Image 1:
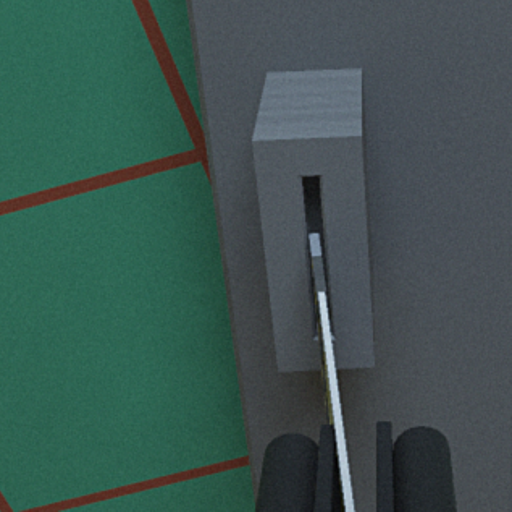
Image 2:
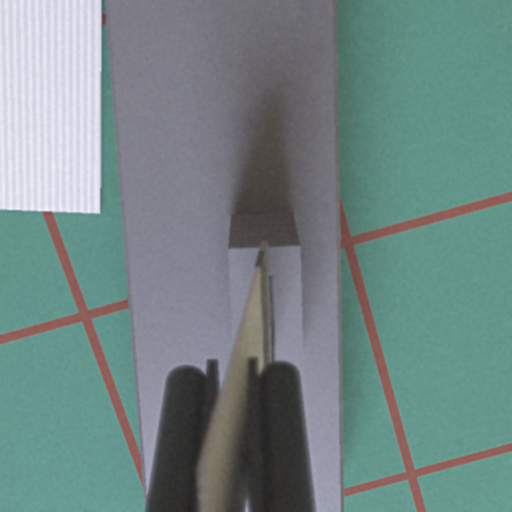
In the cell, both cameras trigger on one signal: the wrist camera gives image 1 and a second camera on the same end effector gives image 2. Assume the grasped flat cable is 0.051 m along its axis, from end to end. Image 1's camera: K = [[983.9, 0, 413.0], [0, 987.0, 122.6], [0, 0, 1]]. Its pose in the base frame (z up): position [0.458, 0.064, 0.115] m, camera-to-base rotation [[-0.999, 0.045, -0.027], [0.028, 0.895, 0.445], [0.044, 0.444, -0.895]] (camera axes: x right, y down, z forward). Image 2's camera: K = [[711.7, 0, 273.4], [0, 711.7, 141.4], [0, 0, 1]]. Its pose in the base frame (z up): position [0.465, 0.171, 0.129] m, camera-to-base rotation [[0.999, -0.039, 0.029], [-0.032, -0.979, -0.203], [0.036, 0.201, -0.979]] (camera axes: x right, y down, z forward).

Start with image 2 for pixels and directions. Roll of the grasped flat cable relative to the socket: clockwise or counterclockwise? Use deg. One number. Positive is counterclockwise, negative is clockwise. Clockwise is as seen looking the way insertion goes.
0
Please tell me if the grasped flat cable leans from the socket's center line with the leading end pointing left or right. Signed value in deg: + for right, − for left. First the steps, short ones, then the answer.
Leading end at (266, 301)
30 mm back along its center line: (241, 419)
If it were straight, that would be at (274, 420)
The difference has a component of 32.9 px left
At about 9.42 px/mm, that's 32.9 / 9.42 = 3.5 mm
Its rear end leans asin(3.5 / 30) = 7° that way, so its leading end points right
=> +7
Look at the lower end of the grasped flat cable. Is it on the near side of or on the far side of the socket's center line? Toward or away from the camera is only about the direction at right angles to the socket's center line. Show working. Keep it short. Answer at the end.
Image 2: leading end at (266, 301), socket at (267, 337)
Image 1: leading end at (320, 308), socket at (317, 261)
Let g be the gap along the axis, d the offset away from image 2's camera, and s the offset to the right in image 2
s ≈ 0.2 mm
In image 2 it looks -5.1 mm out along the axis: 0.45 g + 0.89 d = -5.1
In image 1 it looks 4.9 mm out along the axis: 0.56 g - 0.82 d + 0.13 s = 4.9
Solving: g = 0.2 mm, d = -5.8 mm
=> near side
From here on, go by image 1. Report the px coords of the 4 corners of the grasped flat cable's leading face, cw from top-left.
(309, 234), (318, 233), (330, 377), (321, 378)
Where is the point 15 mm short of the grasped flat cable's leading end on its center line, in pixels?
(332, 408)
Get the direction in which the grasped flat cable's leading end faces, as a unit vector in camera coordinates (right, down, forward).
[-0.16, -0.44, 0.88]
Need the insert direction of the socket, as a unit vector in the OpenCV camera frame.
[-0.04, -0.44, 0.90]
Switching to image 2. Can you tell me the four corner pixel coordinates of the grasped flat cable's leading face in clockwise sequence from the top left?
(261, 241), (267, 241), (272, 359), (266, 359)
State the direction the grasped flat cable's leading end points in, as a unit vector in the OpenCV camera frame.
[0.08, -0.20, 0.98]
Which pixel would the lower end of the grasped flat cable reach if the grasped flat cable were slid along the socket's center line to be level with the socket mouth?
(266, 300)
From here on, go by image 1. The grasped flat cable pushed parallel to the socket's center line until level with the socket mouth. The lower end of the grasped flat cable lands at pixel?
(320, 307)
